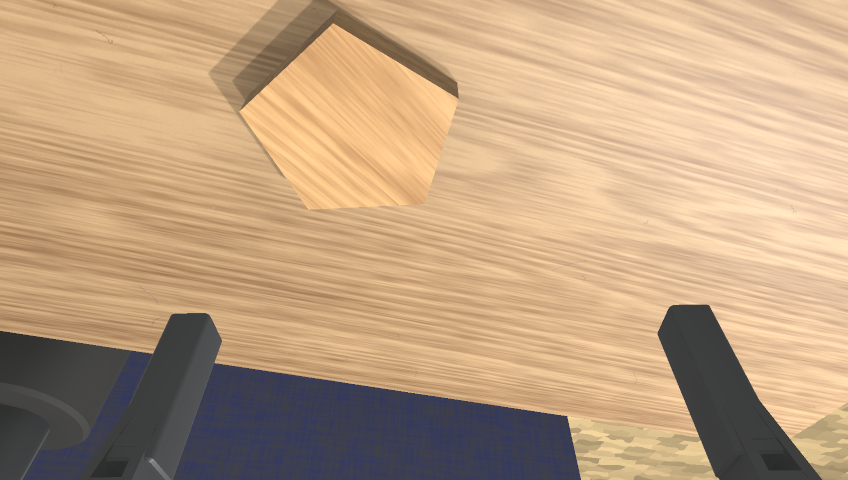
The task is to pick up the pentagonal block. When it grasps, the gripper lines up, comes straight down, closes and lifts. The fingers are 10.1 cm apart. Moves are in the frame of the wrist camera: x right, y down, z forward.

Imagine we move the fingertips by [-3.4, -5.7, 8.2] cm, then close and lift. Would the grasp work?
No.

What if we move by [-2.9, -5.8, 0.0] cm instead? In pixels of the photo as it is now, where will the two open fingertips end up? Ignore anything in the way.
[89, 75] and [531, 63]

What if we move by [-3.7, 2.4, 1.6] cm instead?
[98, 407] and [486, 401]

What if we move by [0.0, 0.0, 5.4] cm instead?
[282, 299] and [586, 294]
